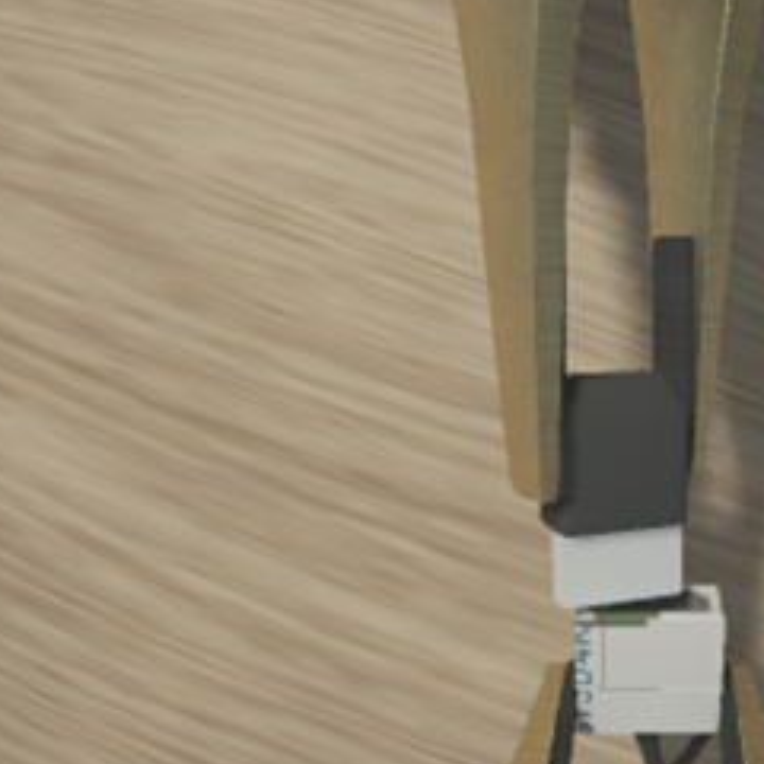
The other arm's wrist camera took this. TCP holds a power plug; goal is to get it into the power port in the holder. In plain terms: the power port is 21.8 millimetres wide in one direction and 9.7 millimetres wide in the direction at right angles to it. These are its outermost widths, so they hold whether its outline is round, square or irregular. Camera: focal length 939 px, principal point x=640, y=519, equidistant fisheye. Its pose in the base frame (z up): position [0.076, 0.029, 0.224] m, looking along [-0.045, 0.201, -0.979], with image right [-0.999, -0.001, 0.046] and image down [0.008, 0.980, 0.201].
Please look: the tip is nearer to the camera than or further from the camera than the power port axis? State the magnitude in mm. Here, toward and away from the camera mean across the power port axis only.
nearer, 0.9 mm
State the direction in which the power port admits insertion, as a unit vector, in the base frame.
[0.00, 0.99, -0.15]
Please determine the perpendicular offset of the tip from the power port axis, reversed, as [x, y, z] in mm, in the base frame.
[-6.2, -0.1, -0.7]
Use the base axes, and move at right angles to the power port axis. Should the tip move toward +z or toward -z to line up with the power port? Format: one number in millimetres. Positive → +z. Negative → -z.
-0.7
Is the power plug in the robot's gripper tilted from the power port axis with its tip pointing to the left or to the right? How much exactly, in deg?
0°
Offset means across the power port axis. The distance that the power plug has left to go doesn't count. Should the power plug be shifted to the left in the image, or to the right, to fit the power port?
It should be shifted to the right.
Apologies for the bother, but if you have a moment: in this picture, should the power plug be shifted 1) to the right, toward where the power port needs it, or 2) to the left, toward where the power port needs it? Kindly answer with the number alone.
1
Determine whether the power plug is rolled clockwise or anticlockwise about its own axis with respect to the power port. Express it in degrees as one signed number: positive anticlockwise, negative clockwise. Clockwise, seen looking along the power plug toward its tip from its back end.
21
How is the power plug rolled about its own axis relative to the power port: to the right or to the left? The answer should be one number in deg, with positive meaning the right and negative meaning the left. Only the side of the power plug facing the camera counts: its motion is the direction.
21
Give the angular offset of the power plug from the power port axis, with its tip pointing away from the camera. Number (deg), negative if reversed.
-5
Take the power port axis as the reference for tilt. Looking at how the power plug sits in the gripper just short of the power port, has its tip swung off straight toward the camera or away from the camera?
Its tip has swung 5° toward the camera.
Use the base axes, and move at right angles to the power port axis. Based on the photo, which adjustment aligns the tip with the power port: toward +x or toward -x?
-x
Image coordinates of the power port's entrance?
x=648, y=600
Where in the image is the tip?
x=614, y=593
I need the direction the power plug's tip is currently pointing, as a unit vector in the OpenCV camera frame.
[0.00, 0.96, 0.26]
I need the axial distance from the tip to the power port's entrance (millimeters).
1.9 mm
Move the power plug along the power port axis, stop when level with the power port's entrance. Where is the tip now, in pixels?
x=614, y=602
